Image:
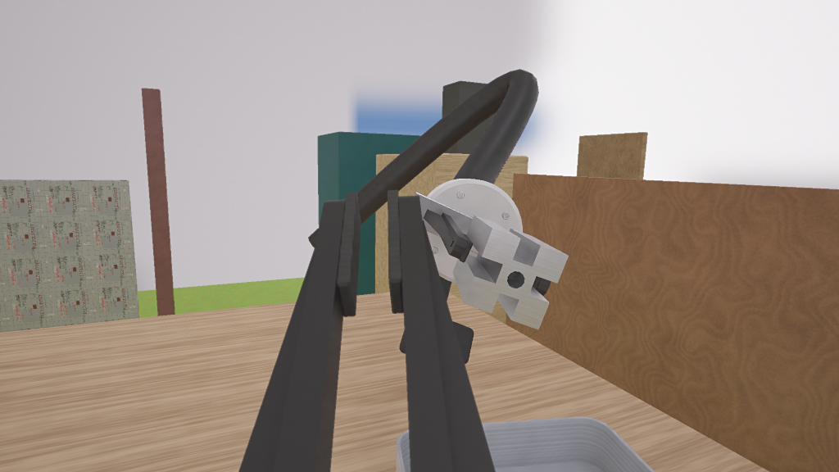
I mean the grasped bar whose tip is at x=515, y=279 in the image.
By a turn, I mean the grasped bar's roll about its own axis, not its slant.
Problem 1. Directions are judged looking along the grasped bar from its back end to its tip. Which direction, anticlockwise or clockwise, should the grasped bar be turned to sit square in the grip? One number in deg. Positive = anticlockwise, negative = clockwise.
5

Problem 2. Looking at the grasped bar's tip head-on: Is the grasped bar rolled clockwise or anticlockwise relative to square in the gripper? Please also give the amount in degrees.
anticlockwise, 5°

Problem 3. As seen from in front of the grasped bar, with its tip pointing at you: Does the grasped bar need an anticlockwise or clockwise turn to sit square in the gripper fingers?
clockwise

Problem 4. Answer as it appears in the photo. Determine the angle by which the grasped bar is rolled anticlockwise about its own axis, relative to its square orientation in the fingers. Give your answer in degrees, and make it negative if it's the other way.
5
